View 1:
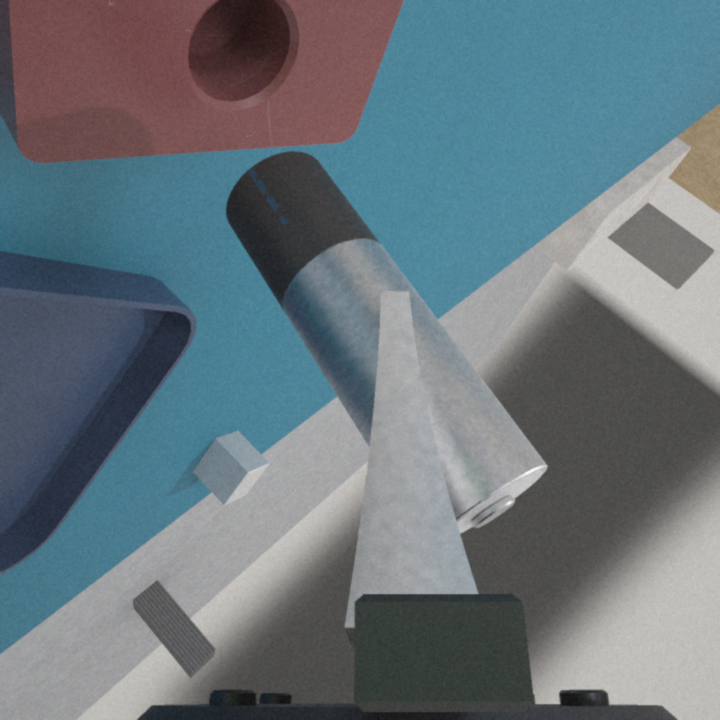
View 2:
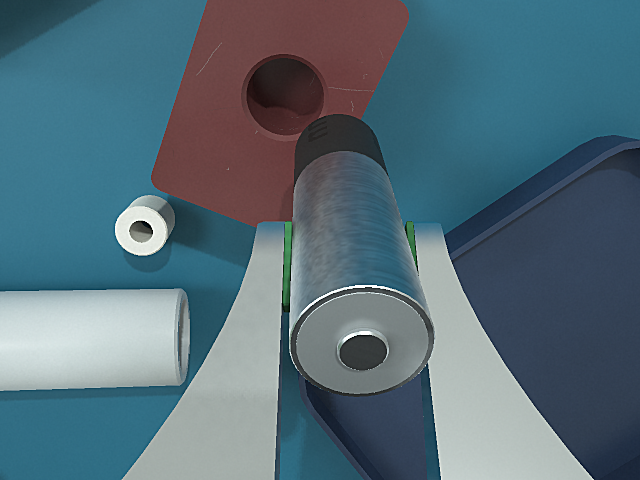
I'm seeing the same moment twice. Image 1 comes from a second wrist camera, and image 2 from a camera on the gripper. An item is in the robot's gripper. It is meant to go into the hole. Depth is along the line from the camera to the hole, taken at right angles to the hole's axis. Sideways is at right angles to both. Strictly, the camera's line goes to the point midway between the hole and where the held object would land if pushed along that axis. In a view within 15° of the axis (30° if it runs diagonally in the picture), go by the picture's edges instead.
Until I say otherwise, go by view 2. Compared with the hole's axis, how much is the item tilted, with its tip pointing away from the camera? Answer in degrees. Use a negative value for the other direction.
-2.1
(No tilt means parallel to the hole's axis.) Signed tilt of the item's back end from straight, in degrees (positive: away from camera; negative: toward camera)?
+2.1°
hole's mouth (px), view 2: x=285, y=99
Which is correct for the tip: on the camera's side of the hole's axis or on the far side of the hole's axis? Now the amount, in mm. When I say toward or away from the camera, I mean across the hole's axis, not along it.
6.9 mm to the far side
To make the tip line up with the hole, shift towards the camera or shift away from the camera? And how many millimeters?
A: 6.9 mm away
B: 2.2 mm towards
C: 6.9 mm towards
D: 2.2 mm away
C
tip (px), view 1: x=275, y=195
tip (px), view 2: x=337, y=154
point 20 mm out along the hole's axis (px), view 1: x=297, y=114
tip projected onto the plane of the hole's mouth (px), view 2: x=335, y=126
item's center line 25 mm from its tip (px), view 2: x=343, y=201
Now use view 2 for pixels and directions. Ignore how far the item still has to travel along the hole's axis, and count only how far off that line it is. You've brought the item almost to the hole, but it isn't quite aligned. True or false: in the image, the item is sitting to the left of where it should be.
False
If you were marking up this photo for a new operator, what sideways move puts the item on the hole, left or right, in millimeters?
Left, 14.3 mm
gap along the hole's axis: 22.2 mm
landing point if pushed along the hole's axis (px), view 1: x=223, y=127
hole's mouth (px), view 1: x=244, y=53
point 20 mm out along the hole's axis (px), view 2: x=280, y=121
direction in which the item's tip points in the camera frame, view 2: [-0.03, -0.52, 0.85]
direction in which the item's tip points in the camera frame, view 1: [-0.51, -0.77, 0.39]
